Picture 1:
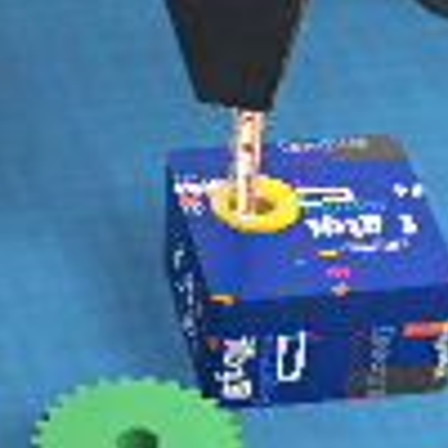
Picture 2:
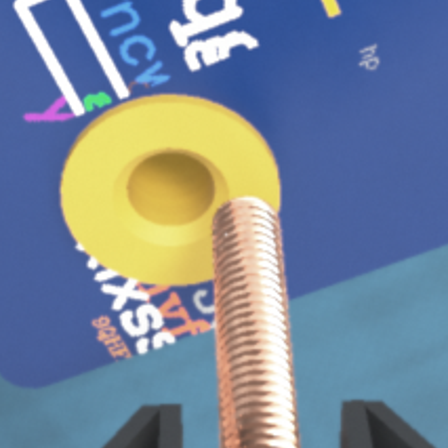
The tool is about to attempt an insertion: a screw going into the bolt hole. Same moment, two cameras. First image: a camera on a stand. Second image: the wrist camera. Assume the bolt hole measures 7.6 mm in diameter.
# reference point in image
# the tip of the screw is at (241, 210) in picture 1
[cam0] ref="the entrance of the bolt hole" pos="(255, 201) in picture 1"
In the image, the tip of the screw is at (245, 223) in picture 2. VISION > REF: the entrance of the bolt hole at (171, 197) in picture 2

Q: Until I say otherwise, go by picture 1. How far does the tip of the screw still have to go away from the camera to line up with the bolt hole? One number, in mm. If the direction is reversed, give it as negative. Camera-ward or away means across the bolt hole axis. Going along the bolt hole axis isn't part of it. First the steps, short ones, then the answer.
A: Picture 1: tip at (241, 210), bolt hole at (255, 201)
Picture 2: tip at (245, 223), bolt hole at (171, 197)
Let g be the gap along the axis, d the offset away from picture 1's camera, and s the offset to the right in picture 1
s ≈ -2.7 mm
In picture 1 it looks -2.2 mm out along the axis: 0.82 g + 0.57 d = -2.2
In picture 2 it looks 6.3 mm across the axis (right is positive): -0.98 d - 0.18 s = 6.3
Solving: g = 1.4 mm, d = -5.9 mm
Final answer: +5.9
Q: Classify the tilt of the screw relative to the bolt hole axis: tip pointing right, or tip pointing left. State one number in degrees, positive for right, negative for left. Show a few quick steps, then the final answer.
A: Tip at (241, 210)
20 mm back along its center line: (246, 130)
If it were straight, that would be at (246, 130)
The difference has a component of 0.0 px left
At about 4.92 px/mm, that's 0.0 / 4.92 = 0.0 mm
Its rear end leans asin(0.0 / 20) = 0° that way
Final answer: 0
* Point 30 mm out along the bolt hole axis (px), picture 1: (262, 80)
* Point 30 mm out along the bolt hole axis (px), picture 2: (173, 430)
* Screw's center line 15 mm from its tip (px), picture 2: (252, 331)
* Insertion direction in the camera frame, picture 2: [-0.06, -0.67, 0.74]
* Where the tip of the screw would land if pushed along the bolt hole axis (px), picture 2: (244, 213)
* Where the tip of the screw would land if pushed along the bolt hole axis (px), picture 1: (241, 216)
